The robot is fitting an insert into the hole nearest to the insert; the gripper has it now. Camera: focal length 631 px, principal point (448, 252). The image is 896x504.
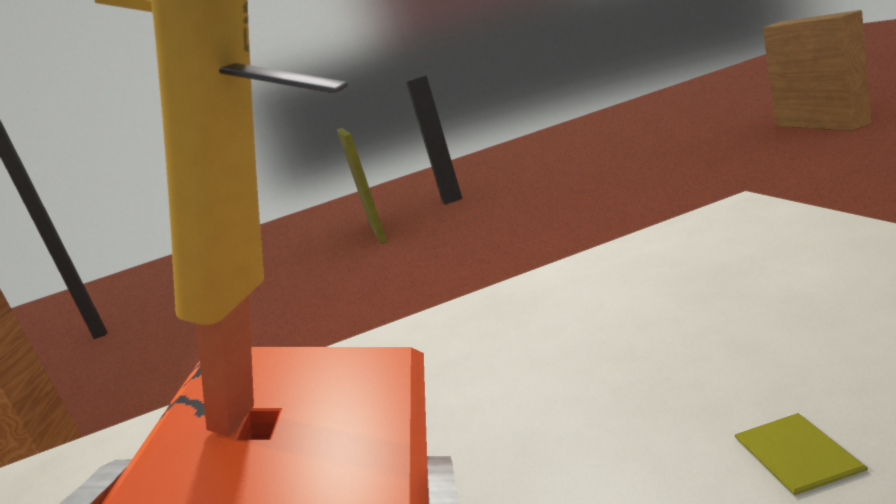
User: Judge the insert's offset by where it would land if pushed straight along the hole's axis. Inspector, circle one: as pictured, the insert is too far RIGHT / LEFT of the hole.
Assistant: Left
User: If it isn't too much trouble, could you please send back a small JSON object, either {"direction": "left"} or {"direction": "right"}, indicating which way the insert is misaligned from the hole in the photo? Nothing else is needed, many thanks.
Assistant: {"direction": "left"}
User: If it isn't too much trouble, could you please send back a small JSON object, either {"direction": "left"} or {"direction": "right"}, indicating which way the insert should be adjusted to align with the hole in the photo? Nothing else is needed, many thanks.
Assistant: {"direction": "right"}
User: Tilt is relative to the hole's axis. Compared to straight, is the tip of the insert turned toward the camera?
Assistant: No
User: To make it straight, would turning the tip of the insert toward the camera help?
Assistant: Yes
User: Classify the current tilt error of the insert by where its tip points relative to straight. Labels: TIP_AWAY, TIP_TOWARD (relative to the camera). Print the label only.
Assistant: TIP_AWAY
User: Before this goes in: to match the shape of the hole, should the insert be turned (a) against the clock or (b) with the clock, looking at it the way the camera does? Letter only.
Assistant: a
